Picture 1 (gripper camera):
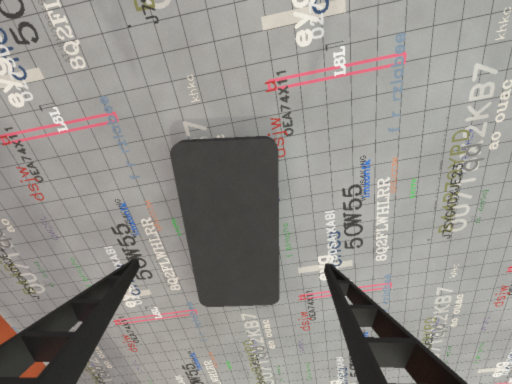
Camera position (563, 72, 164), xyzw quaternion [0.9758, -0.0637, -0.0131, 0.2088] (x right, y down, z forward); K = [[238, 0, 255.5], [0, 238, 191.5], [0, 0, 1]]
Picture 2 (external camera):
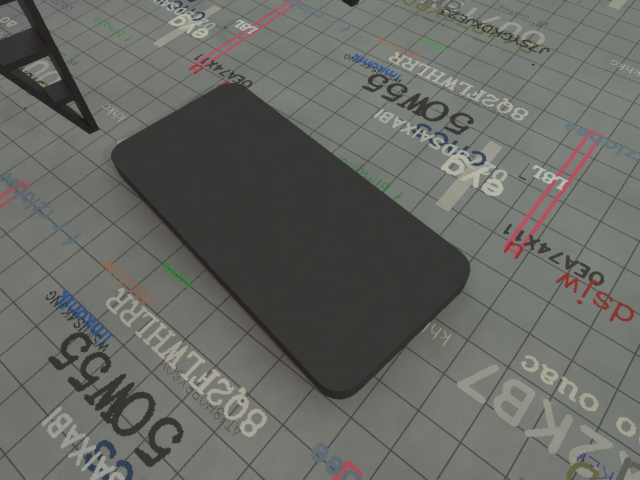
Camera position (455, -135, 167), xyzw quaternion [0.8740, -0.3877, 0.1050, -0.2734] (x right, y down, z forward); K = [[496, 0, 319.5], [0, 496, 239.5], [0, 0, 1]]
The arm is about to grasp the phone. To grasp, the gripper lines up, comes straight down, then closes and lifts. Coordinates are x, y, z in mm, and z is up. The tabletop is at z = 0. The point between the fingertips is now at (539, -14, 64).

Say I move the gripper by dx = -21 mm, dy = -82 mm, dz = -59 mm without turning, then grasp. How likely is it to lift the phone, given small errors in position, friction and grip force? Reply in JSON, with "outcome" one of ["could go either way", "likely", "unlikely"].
{"outcome": "likely"}

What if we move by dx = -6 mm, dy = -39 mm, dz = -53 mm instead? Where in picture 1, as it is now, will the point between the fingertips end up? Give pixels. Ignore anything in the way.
(238, 258)

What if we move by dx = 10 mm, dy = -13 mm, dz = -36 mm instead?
(254, 242)
